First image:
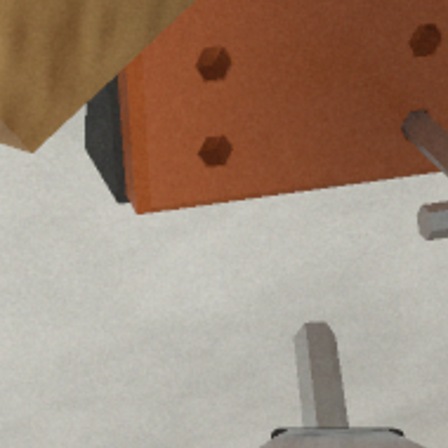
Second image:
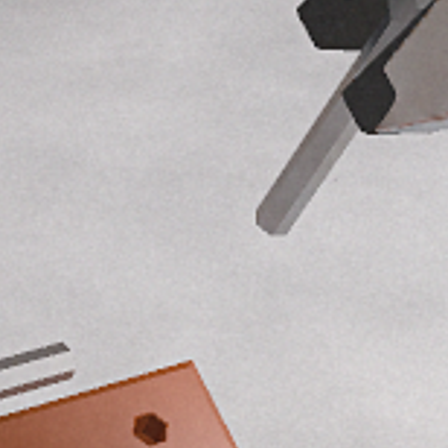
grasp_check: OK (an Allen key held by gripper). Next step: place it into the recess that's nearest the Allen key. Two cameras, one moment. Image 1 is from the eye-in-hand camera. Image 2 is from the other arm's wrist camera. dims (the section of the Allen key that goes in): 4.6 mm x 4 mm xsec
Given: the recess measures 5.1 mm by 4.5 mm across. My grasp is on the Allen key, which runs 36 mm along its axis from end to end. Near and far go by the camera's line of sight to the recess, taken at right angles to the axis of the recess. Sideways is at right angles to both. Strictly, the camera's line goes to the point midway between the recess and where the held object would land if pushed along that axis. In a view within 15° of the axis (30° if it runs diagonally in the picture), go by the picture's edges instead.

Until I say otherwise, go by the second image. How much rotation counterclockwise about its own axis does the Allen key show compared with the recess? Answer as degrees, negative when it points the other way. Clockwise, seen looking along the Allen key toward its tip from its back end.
0
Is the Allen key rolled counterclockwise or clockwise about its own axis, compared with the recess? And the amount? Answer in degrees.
0 degrees
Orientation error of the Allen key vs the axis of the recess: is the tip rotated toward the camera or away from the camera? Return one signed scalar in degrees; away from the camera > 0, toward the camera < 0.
-15
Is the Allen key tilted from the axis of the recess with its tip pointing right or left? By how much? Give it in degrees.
6 degrees left
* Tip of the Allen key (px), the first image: [314, 335]
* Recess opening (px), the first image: [216, 151]
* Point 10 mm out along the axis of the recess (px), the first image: [236, 182]
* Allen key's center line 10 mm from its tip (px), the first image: [322, 397]
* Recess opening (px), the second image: [150, 428]
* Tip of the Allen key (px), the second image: [269, 224]
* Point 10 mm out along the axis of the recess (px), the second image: [168, 392]
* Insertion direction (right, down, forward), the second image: [-0.26, 0.47, 0.84]
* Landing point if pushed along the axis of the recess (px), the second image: [166, 423]
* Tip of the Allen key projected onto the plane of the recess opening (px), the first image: [198, 154]
